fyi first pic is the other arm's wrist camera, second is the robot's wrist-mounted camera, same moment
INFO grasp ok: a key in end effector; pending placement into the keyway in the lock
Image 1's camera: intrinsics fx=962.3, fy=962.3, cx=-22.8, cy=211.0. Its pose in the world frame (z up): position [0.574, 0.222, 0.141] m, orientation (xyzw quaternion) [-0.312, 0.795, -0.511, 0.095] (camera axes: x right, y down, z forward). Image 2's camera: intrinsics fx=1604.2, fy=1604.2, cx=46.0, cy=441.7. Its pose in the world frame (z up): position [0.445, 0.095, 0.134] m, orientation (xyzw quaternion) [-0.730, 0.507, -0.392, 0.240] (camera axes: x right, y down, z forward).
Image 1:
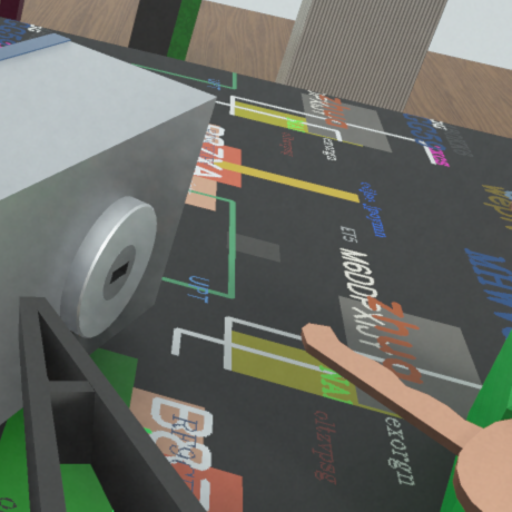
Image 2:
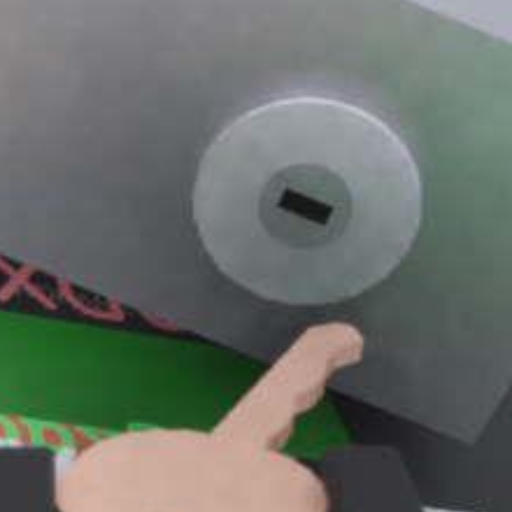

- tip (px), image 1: (304, 330)
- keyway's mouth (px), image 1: (119, 272)
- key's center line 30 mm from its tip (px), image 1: (454, 430)
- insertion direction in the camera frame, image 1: [-0.79, -0.40, 0.47]
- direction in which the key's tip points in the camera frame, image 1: [-0.57, -0.45, 0.69]
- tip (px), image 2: (343, 334)
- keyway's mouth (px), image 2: (305, 206)
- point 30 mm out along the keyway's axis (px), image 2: (292, 319)
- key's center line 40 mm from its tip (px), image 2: (209, 487)
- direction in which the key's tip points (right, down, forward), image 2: [0.45, -0.40, 0.80]
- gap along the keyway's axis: 35.8 mm
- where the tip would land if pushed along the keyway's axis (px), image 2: (351, 196)
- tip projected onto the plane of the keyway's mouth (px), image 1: (135, 248)

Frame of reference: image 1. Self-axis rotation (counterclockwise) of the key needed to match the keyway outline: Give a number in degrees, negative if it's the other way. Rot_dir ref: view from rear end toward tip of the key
-19

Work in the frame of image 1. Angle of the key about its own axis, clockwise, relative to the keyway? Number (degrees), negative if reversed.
-19

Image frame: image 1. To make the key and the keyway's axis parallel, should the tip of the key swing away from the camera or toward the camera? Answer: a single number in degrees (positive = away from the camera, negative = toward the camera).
-16

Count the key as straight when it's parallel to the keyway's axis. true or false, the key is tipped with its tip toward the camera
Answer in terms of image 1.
false

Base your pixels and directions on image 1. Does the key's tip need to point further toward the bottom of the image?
Yes

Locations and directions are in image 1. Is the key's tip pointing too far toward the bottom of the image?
No

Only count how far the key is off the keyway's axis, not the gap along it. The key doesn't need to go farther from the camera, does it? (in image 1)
No, it doesn't.

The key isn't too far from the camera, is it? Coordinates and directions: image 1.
Yes, it is.

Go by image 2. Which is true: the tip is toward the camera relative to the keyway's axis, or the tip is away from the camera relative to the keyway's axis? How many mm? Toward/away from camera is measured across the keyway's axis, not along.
toward, 1.9 mm

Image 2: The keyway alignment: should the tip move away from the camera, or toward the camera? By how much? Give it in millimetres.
away, 1.9 mm

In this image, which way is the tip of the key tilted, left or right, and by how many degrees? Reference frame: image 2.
Right, 16 degrees

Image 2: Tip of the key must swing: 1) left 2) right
1
